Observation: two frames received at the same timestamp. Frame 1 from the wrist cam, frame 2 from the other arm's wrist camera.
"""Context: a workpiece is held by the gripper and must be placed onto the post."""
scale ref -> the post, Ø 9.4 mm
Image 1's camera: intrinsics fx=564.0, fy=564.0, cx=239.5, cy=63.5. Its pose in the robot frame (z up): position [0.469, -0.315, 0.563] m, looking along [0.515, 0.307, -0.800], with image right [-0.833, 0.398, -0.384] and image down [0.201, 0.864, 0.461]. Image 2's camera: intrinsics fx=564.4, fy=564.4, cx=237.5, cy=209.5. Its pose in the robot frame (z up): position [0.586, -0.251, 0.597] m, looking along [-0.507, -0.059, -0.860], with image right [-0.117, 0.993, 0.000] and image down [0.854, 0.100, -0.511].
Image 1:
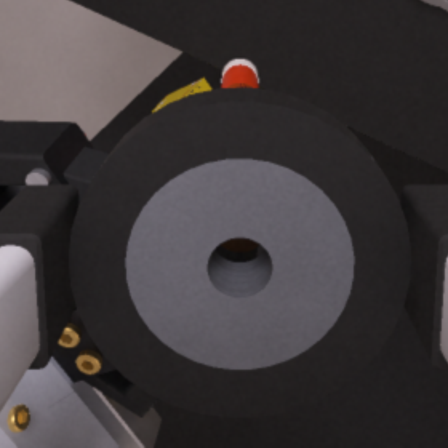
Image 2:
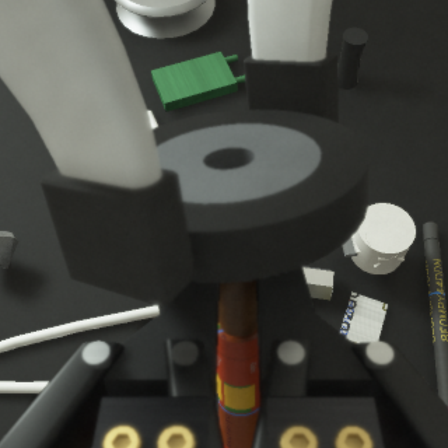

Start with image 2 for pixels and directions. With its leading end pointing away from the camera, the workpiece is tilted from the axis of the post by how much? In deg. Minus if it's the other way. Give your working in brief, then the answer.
Leading end at (234, 205)
10 mm back along its center line: (229, 161)
If it were straight, that would be at (233, 162)
The difference has a component of 1.1 px away from the camera
At about 2.36 px/mm, that's 1.1 / 2.36 = 0.5 mm
Its rear end leans asin(0.5 / 10) = 3° that way, so its leading end points towards the camera
Answer: -3
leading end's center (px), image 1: (239, 235)
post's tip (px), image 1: (240, 229)
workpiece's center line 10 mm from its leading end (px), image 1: (239, 265)
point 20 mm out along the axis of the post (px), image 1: (240, 303)
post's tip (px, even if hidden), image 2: (236, 216)
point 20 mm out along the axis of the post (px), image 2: (234, 128)
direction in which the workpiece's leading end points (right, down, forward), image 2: [0.10, 0.86, 0.50]
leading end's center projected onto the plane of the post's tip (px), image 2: (234, 216)
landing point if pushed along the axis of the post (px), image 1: (239, 227)
